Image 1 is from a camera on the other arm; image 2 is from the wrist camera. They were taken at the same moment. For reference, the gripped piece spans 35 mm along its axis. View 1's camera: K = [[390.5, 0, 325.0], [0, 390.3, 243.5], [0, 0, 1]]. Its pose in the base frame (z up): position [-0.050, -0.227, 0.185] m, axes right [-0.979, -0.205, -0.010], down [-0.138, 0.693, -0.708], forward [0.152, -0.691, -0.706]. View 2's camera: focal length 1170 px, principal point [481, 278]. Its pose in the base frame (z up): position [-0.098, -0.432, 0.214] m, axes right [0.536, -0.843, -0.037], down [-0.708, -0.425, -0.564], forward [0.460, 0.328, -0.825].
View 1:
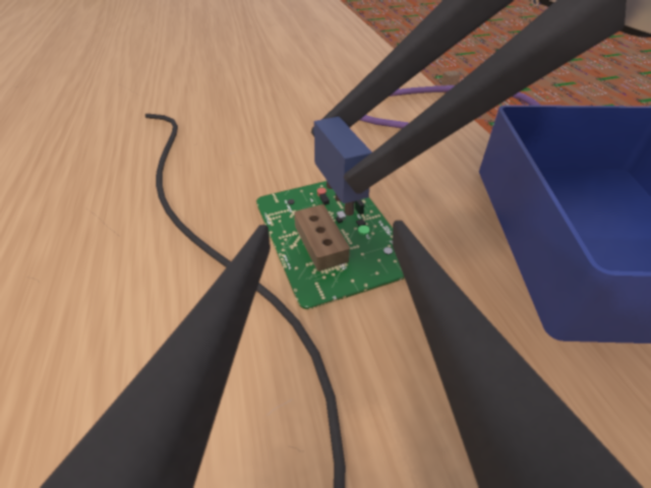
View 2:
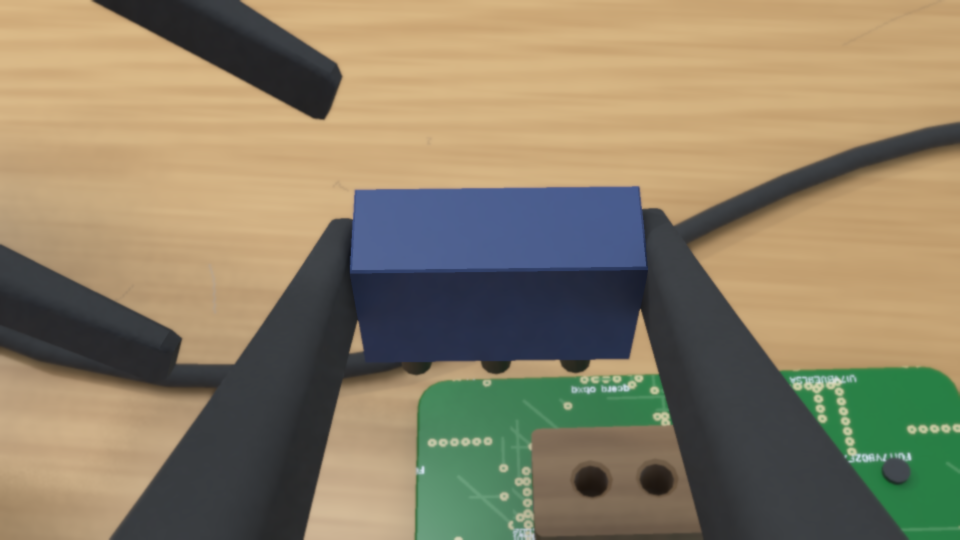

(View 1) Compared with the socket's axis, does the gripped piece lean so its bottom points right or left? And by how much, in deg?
Left, 1°

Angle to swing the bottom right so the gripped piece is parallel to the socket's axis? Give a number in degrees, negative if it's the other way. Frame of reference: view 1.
1

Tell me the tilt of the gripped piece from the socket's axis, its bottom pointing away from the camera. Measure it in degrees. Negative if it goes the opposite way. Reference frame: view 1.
-2

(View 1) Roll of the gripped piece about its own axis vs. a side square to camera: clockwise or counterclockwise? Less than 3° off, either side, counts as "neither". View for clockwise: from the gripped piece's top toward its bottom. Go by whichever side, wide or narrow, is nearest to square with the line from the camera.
Counterclockwise

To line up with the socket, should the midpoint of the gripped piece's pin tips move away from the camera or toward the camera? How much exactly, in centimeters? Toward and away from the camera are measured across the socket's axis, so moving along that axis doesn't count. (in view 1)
Away, 2.62 cm

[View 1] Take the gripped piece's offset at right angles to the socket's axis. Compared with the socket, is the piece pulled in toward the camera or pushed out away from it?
Pulled in
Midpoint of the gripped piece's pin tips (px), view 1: [339, 199]
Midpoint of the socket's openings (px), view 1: [320, 229]
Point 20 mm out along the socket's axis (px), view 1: [319, 204]
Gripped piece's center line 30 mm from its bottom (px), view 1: [341, 145]
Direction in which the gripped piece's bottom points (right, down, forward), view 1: [0.00, 0.74, 0.68]
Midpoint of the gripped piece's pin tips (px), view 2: [495, 360]
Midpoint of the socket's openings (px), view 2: [657, 478]
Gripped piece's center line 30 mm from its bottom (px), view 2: [497, 249]
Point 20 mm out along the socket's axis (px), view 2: [667, 427]
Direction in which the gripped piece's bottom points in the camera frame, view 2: [0.00, 0.54, 0.84]
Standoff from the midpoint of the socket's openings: 4.49 cm
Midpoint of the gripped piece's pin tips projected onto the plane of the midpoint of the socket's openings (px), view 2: [502, 484]
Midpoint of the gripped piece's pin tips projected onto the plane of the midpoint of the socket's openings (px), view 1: [338, 259]

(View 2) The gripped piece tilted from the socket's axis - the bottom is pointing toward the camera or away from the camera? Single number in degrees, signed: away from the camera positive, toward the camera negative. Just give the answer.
1
